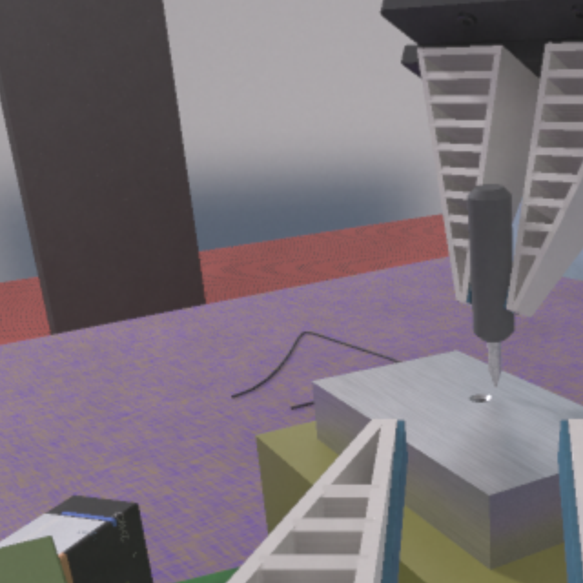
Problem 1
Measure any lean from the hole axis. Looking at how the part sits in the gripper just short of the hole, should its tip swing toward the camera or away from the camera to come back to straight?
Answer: Its tip should swing 6° toward the camera.

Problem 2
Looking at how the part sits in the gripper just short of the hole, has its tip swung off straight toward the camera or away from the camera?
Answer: Its tip has swung 6° away from the camera.

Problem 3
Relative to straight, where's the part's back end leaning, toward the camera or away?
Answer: It's leaning toward the camera.

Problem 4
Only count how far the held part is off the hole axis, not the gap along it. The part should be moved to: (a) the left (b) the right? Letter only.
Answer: a

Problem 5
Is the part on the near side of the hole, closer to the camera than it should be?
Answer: No

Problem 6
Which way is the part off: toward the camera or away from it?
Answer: Away from the camera, 3 mm.

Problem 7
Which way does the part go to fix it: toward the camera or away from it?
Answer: Toward the camera, 3 mm.
